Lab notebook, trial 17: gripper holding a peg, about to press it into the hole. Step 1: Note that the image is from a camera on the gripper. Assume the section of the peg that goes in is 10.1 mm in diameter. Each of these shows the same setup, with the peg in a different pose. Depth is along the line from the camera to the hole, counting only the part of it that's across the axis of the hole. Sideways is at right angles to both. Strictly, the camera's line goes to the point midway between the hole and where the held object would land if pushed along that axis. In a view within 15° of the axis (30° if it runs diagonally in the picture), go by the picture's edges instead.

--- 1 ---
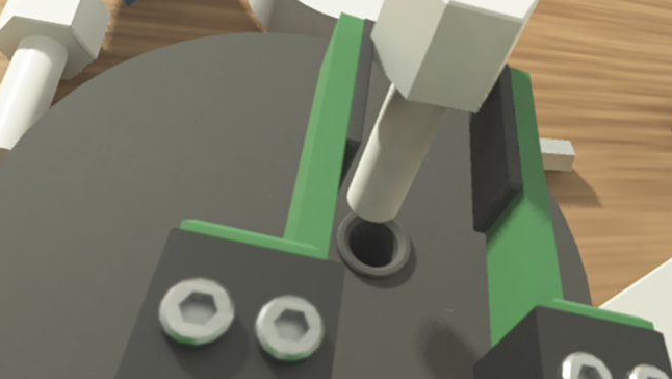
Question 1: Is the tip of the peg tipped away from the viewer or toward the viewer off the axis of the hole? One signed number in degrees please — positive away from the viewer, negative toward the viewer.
-7

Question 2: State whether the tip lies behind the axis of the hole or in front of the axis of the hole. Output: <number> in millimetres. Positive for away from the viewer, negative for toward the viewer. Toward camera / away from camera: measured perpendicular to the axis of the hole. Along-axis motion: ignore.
-2.2

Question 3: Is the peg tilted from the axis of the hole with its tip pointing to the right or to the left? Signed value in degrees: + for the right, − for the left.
+4

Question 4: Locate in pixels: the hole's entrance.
(375, 240)

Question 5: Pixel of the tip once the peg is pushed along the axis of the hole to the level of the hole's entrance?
(352, 237)

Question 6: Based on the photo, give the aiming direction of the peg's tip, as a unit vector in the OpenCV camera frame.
[-0.36, 0.74, 0.58]

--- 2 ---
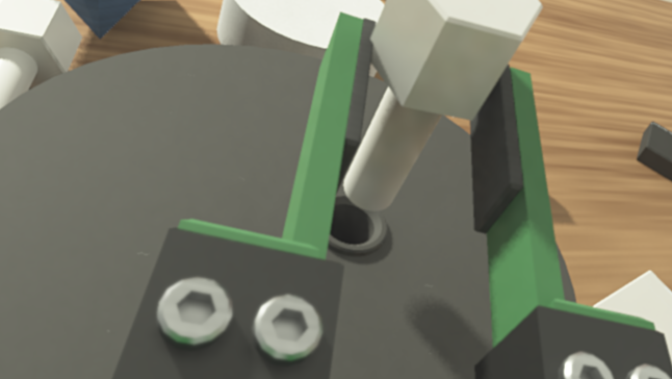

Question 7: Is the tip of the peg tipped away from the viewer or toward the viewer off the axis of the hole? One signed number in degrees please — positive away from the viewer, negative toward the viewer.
+8

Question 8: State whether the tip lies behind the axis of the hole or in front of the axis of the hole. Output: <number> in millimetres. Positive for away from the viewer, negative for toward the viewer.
-1.9

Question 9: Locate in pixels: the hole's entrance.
(350, 220)

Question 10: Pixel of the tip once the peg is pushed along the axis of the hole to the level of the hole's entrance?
(351, 227)

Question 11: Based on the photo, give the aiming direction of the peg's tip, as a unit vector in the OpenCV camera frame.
[-0.38, 0.66, 0.65]

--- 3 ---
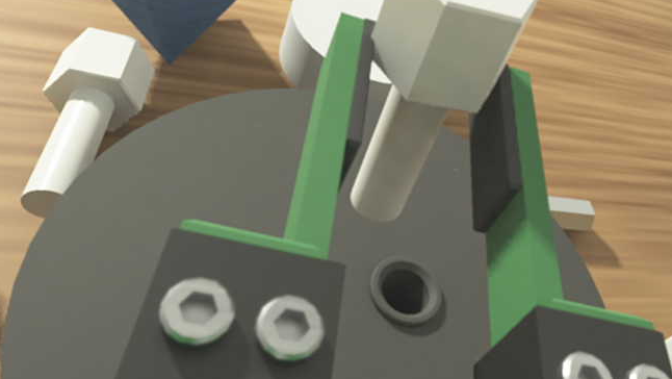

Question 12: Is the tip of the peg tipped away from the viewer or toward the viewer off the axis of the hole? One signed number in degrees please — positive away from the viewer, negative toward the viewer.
0

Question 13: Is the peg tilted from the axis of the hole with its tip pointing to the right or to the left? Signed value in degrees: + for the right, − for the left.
+3

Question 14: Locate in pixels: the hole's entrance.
(407, 288)

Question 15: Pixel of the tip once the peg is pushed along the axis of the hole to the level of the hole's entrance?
(346, 260)

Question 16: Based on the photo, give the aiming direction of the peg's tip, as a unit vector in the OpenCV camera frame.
[-0.34, 0.73, 0.59]

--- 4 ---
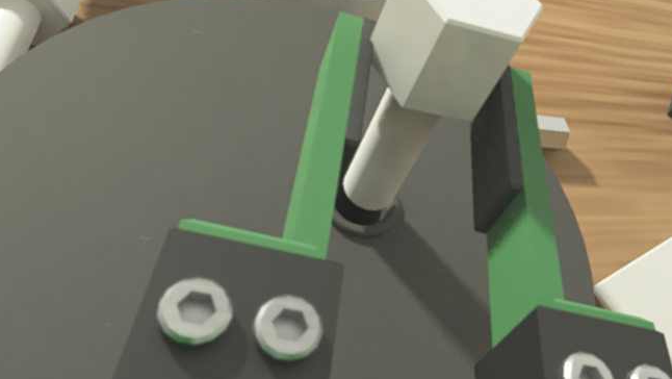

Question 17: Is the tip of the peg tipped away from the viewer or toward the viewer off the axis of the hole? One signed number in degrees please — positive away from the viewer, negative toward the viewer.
0

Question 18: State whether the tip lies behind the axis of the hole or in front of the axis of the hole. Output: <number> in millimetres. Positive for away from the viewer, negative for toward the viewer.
+0.3

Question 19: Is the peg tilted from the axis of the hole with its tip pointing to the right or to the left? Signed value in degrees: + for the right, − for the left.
0

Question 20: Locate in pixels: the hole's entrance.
(362, 198)

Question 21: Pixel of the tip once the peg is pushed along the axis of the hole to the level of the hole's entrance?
(363, 198)

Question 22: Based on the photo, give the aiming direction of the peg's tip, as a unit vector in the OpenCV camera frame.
[-0.38, 0.65, 0.65]
